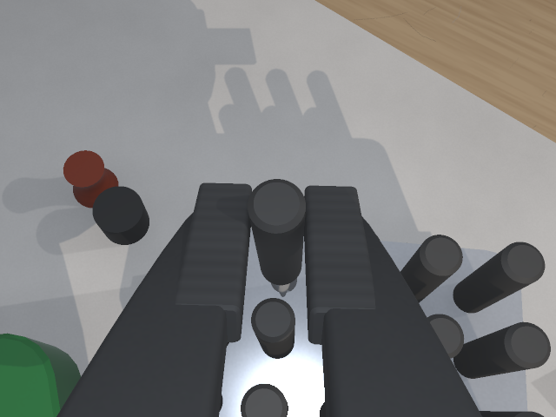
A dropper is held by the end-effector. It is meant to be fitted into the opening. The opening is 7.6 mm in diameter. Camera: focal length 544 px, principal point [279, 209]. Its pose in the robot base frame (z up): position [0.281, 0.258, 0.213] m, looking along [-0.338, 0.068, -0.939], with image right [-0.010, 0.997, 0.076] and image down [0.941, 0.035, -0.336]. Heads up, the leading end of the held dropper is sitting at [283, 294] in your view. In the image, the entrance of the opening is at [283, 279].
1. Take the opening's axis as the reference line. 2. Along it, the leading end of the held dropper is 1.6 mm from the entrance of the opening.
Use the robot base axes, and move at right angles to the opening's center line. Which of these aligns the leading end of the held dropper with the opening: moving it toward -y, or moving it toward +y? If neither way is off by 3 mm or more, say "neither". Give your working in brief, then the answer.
Move to the right ≈ 0.2 mm, along [-0.01, 1.00, 0.10]
Move toward the bottom of the picture ≈ -4.5 mm, along [1.00, 0.01, 0.01]
y: 0.2 × 1.0 + -4.5 × 0.01 = 0.2 mm
So: neither
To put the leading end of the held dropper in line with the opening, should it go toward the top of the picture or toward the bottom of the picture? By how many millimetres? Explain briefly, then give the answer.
Tip at [283, 294], opening at [283, 279]
Gap along the axis ≈ 1.6 mm
Pushed straight in, it lands at [283, 295]
Its miss has a component of 15.8 px toward the bottom of the picture
Scale that way ≈ 3.49 px/mm
Offset = 15.8 / 3.49 = 4.5 mm
So: Up, 4.5 mm
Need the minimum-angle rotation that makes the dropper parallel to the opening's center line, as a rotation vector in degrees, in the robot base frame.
[0, 0, 0]
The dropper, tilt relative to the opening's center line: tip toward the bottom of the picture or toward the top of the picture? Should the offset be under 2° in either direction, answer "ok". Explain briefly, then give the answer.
Tip at [283, 294]
50 mm back along its center line: [279, 242]
If it were straight, that would be at [279, 242]
The difference has a component of 0.0 px toward the bottom of the picture
At about 4.98 px/mm, that's 0.0 / 4.98 = 0.0 mm
Its rear end leans asin(0.0 / 50) = 0° that way
So: ok
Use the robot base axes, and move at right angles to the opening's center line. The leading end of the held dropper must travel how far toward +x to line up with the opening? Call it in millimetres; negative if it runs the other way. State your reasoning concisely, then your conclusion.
Move to the right ≈ 0.2 mm, along [-0.01, 1.00, 0.10]
Move toward the bottom of the picture ≈ -4.5 mm, along [1.00, 0.01, 0.01]
x: 0.2 × -0.01 + -4.5 × 1.0 = -4.5 mm
So: -4.5
